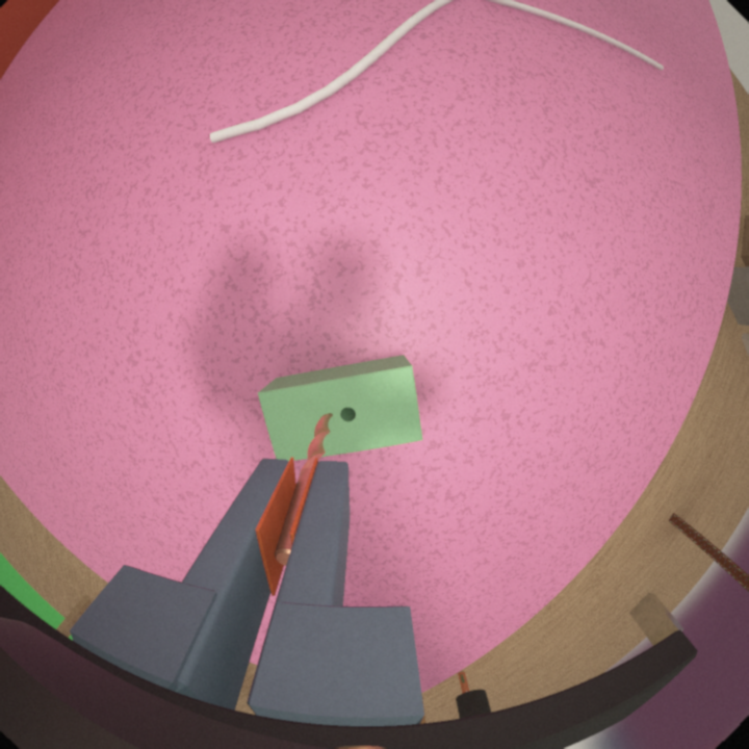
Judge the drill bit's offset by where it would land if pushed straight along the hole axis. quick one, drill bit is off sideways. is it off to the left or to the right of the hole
to the left
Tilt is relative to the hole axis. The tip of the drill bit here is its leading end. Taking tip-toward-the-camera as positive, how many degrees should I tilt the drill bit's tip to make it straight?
-6 degrees
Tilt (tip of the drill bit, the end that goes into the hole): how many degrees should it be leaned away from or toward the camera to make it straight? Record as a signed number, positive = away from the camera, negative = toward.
6°
